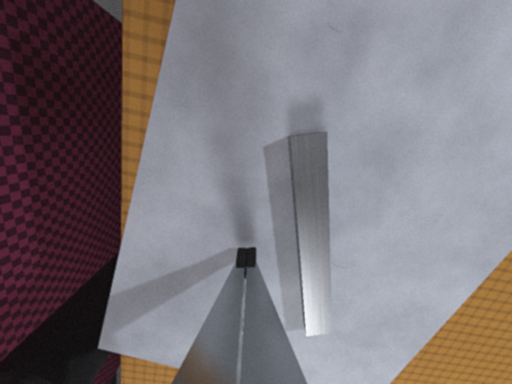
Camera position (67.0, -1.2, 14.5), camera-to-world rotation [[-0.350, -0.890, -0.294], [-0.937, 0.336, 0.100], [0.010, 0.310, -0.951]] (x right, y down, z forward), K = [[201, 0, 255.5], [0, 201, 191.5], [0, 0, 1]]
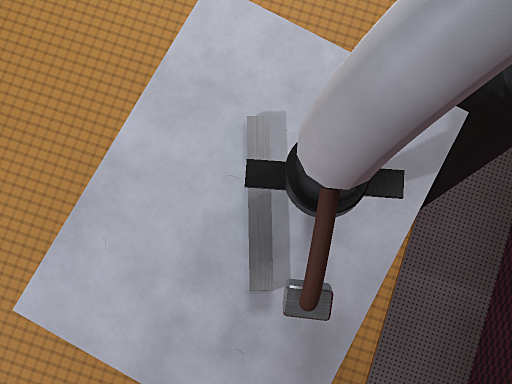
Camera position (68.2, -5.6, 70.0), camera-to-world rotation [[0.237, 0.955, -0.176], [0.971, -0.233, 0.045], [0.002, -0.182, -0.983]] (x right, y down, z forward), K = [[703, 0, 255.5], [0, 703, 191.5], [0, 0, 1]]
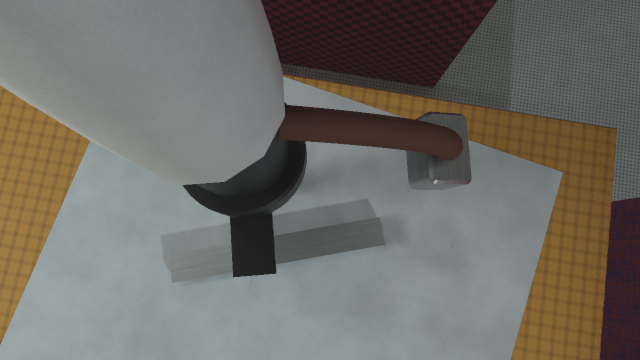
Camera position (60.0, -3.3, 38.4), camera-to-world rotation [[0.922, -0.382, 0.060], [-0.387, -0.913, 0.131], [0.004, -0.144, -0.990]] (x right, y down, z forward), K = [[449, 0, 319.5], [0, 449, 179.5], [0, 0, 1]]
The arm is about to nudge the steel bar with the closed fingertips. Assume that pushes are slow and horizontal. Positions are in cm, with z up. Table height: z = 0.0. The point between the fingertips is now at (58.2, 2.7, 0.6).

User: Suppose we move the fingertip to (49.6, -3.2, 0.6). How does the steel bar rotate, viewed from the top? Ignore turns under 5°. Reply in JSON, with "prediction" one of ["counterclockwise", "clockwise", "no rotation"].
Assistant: {"prediction": "counterclockwise"}

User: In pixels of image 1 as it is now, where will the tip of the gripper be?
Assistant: (343, 308)

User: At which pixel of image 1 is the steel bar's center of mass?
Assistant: (312, 247)
